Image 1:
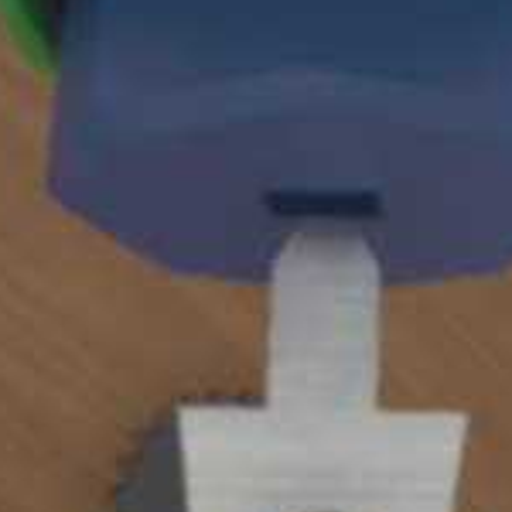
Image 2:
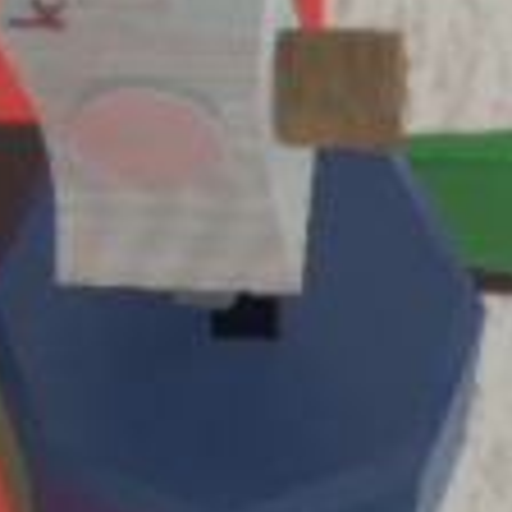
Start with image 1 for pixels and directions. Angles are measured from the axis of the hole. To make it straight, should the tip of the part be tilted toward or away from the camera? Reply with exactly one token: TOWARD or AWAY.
AWAY

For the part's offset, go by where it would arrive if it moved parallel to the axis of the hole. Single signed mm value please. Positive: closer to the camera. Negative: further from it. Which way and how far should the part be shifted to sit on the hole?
3
